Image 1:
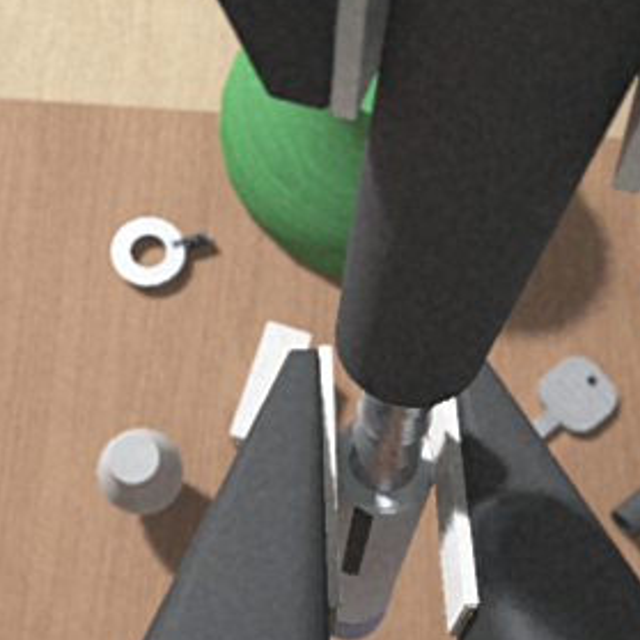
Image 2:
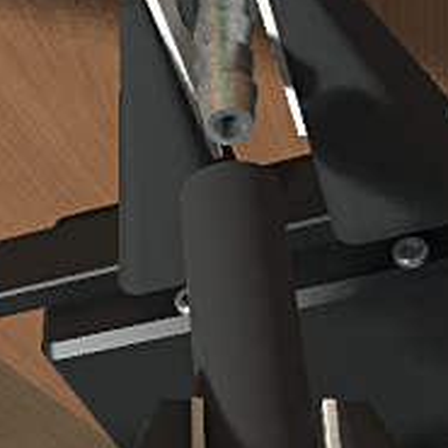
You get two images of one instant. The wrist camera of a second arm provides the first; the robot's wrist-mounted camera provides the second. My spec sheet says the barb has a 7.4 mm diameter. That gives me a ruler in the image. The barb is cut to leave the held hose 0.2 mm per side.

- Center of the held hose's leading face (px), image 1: [409, 339]
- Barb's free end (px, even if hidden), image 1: [410, 353]
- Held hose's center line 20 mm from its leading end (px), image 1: [460, 188]
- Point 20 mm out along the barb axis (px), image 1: [449, 199]
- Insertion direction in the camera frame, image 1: [-0.01, 0.50, 0.87]
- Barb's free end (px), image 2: [229, 127]
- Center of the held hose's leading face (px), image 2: [230, 192]
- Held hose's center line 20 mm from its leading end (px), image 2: [246, 342]
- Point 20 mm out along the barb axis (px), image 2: [239, 260]
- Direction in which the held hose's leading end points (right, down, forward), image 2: [-0.06, -0.91, 0.42]
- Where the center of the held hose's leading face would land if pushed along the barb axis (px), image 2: [227, 148]
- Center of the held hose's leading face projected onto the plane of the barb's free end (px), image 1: [398, 384]
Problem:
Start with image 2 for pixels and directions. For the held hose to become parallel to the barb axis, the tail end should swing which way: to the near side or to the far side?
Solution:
Near side
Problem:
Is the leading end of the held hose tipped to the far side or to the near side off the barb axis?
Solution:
Near side
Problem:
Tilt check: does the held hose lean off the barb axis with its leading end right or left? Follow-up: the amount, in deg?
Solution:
Left, 2°
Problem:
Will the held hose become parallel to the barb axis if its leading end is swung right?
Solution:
Yes
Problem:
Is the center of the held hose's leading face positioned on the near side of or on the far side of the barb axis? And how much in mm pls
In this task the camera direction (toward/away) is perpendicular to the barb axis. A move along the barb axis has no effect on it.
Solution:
Far side, 3 mm
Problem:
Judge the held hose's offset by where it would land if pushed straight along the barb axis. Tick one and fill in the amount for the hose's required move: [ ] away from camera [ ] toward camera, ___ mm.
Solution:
Toward camera, 3 mm
